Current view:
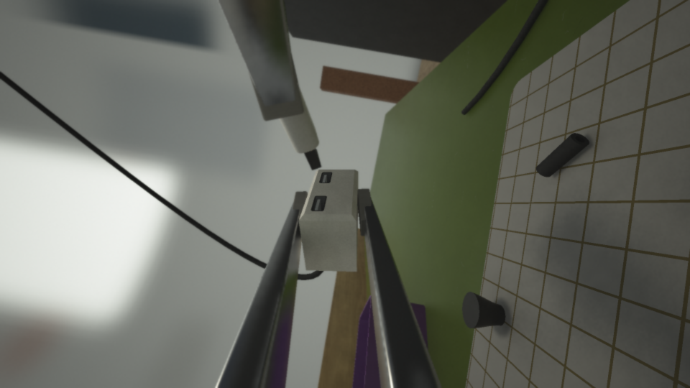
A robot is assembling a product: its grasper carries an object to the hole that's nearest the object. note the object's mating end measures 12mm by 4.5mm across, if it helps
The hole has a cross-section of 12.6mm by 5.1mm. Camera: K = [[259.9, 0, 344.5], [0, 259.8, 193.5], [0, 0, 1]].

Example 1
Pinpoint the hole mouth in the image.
[319, 203]
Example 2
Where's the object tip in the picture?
[314, 160]
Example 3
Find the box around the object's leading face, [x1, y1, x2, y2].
[307, 150, 321, 170]
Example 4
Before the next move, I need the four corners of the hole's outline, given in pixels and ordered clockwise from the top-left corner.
[316, 196], [325, 196], [322, 210], [311, 210]
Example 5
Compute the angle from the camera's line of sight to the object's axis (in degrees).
49.2 deg
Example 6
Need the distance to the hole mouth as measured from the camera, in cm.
12.8 cm
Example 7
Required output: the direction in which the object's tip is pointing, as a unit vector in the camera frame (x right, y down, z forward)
[0.22, 0.60, 0.77]
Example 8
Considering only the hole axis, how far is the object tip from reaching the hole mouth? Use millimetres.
23 mm
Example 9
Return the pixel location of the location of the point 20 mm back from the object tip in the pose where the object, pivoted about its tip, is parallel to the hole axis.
[310, 114]
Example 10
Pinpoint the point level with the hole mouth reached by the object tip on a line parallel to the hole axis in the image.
[318, 203]
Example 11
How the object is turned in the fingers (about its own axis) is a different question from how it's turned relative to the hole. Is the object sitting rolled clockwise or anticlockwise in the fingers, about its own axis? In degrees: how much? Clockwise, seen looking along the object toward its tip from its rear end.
Clockwise, 1.2 deg
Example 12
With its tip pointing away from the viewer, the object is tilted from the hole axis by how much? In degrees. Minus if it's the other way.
19.1
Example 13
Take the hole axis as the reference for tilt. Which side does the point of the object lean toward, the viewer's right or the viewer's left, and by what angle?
The viewer's right, 13.8°
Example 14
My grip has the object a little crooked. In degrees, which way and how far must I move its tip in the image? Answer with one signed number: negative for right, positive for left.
13.8°
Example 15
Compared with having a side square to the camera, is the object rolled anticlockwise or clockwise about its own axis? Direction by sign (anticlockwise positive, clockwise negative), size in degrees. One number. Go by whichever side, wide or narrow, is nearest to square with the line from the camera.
-6.3
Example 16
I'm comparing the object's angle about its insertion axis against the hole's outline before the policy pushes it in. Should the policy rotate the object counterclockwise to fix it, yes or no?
No.
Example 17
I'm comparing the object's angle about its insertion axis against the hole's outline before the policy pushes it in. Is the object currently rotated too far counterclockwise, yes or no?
Yes.
